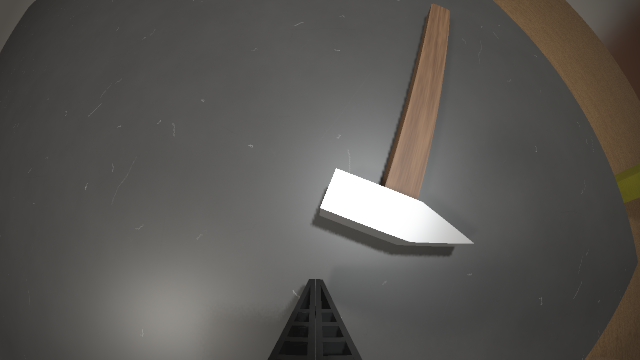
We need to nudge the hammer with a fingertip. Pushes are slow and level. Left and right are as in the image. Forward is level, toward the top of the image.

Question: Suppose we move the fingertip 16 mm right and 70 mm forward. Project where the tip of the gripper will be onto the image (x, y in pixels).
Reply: [344, 163]

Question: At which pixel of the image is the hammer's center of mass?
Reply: [394, 191]

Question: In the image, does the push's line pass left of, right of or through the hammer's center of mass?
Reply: Left of it

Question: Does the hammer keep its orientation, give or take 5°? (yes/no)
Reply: no
